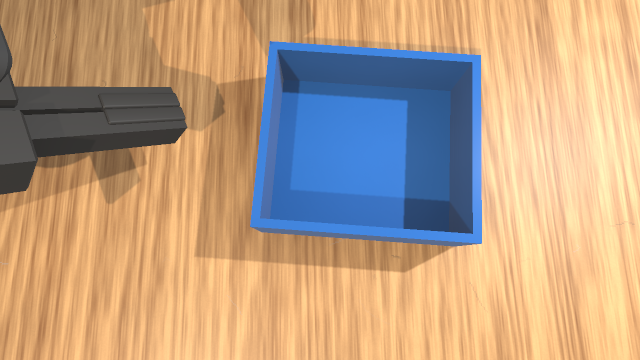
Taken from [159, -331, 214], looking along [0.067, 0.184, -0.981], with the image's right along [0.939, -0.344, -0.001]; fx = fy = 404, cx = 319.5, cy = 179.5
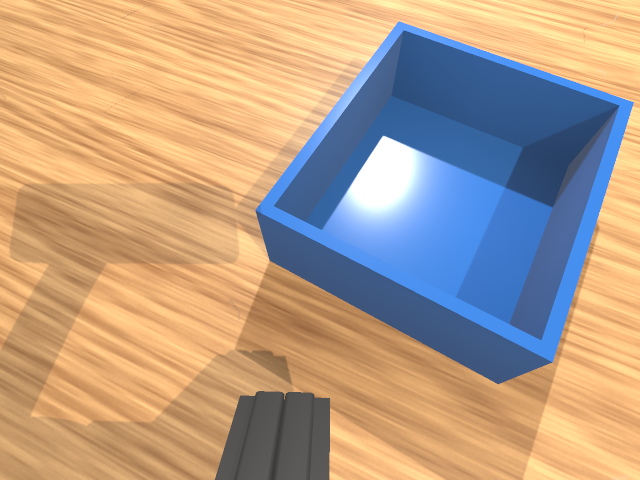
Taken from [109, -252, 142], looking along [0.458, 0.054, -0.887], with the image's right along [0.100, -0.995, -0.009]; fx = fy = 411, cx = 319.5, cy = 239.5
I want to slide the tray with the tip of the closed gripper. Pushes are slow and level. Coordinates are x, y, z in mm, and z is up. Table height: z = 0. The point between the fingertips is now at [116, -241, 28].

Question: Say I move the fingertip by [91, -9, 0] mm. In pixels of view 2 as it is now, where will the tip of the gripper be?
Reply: [346, 145]

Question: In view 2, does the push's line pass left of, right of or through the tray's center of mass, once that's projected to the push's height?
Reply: Left of it

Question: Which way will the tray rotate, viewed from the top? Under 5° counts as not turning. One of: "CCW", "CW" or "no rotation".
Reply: CW
